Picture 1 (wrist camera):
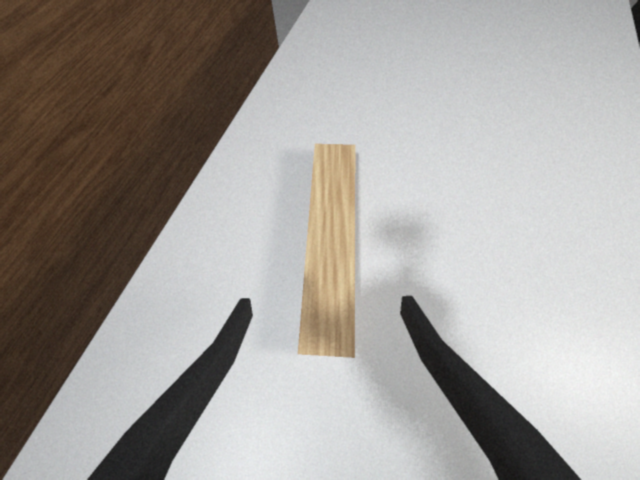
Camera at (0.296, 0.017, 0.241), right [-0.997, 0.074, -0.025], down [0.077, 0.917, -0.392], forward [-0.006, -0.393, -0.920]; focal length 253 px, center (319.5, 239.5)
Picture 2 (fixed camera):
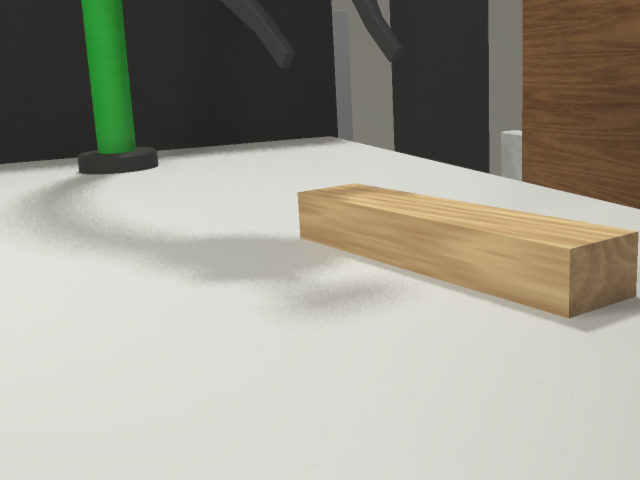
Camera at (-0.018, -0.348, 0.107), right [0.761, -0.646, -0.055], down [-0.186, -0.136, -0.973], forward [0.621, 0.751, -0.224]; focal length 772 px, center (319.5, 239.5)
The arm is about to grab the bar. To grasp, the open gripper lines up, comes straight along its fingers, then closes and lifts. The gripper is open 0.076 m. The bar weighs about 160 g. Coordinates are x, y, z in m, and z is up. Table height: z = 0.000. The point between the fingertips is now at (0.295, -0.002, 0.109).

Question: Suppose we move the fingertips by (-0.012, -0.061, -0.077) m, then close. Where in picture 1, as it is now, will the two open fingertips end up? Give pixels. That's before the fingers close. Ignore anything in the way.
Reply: (291, 248) and (377, 247)

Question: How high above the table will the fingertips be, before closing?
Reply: 0.032 m

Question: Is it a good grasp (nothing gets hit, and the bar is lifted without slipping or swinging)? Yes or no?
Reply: Yes

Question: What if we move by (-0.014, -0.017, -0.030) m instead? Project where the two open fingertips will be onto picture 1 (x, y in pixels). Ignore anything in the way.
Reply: (286, 285) and (403, 283)

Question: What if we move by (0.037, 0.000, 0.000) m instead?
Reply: (180, 313) and (328, 311)

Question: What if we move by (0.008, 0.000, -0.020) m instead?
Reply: (247, 312) and (377, 311)
